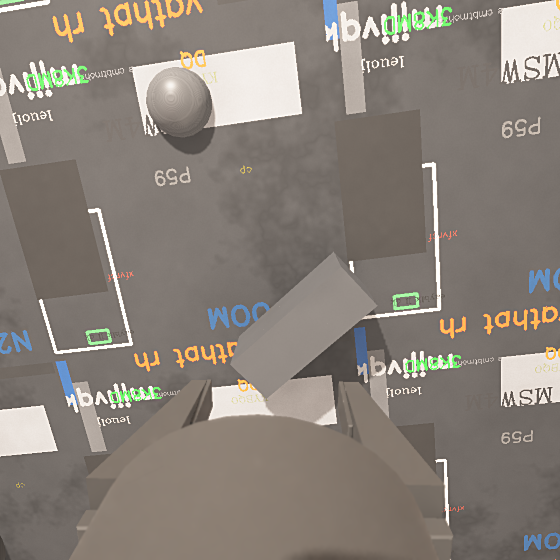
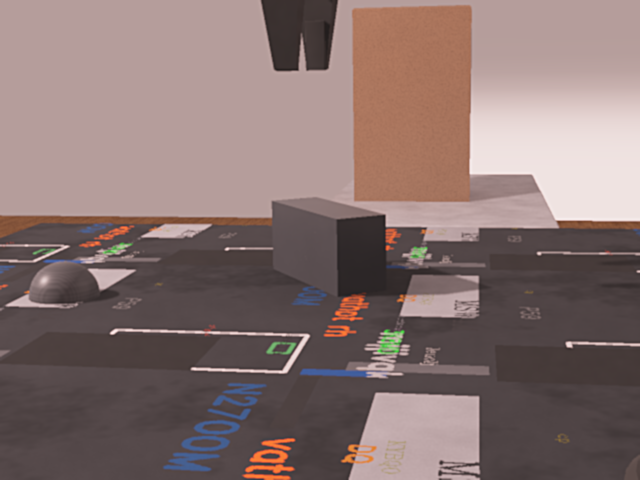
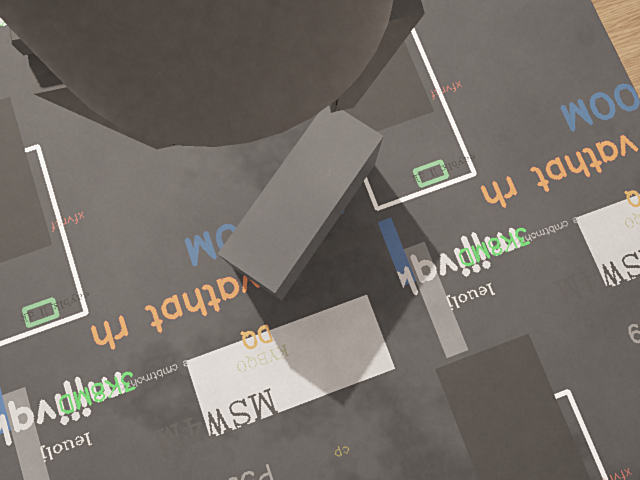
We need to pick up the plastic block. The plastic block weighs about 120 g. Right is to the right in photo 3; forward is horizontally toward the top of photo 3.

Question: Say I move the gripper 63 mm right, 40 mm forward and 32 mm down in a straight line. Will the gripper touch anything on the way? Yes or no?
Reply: No
